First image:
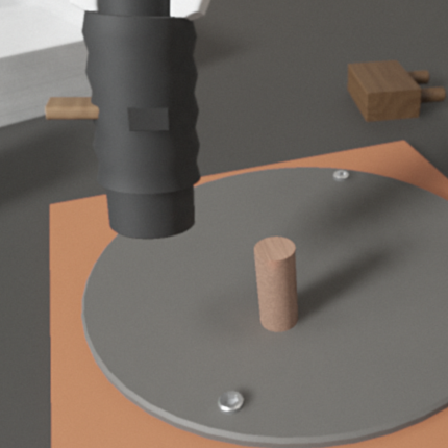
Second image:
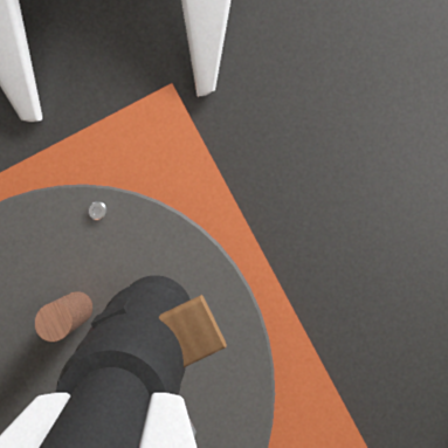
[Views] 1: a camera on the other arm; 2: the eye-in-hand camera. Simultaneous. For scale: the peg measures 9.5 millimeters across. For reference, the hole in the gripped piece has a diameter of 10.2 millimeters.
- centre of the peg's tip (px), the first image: (274, 248)
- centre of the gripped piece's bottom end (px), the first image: (152, 223)
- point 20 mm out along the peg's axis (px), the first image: (269, 170)
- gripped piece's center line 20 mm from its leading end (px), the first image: (147, 134)
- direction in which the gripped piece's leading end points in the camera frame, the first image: [-0.05, 0.91, 0.42]
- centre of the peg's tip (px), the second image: (53, 321)
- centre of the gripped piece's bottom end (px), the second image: (155, 312)
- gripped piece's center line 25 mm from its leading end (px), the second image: (133, 358)
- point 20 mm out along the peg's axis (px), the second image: (26, 337)
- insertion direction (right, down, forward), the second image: [-0.04, 0.19, 0.98]
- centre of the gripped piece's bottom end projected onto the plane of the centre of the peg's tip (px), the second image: (159, 307)
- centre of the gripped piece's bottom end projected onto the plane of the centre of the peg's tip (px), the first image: (158, 247)

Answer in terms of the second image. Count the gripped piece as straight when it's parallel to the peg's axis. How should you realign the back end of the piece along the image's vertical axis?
Tilt it up

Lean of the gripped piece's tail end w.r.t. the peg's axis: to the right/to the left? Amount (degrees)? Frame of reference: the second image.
2.1° left

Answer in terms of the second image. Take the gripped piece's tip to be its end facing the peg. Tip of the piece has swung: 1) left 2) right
2

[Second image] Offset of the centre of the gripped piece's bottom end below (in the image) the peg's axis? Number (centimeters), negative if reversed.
-0.33
